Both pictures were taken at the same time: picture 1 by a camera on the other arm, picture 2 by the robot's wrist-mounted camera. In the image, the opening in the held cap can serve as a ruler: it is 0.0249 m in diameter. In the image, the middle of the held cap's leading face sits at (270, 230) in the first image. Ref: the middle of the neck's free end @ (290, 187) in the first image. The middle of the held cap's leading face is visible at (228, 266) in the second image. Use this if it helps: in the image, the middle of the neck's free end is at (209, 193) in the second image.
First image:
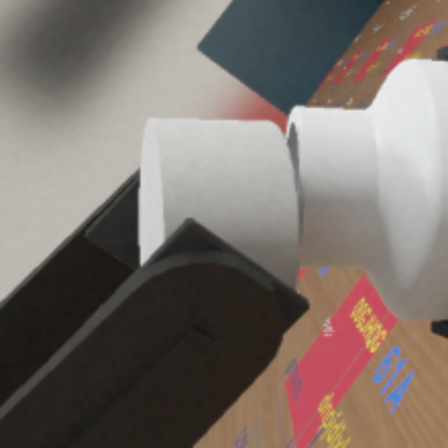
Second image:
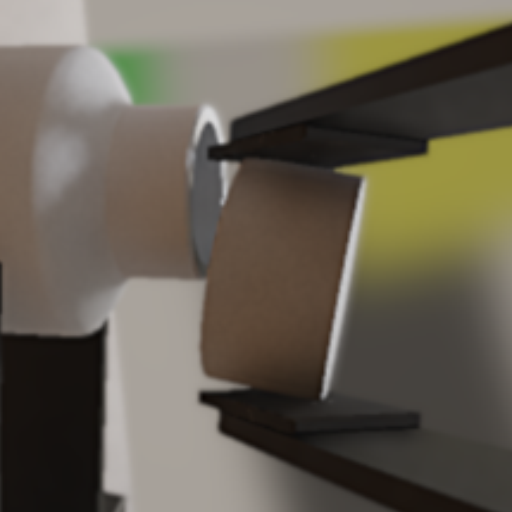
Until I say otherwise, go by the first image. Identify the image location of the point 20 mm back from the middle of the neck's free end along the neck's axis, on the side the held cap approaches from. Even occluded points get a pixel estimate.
(141, 184)

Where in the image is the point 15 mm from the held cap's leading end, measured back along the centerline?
(150, 234)

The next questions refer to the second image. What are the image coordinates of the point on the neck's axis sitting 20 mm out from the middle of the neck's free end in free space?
(362, 196)

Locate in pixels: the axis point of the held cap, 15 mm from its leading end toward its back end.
(344, 288)

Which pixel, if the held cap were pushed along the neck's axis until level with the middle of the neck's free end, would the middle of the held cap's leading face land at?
(202, 265)

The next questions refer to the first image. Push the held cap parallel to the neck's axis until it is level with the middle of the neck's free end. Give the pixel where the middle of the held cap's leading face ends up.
(296, 230)

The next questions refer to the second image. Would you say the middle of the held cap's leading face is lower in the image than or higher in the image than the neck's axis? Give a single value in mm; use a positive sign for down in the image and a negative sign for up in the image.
9.5

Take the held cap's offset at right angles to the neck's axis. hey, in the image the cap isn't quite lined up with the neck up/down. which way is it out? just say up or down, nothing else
down

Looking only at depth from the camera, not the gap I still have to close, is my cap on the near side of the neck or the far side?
It's on the near side.

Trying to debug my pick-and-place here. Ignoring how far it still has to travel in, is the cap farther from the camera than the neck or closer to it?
Closer
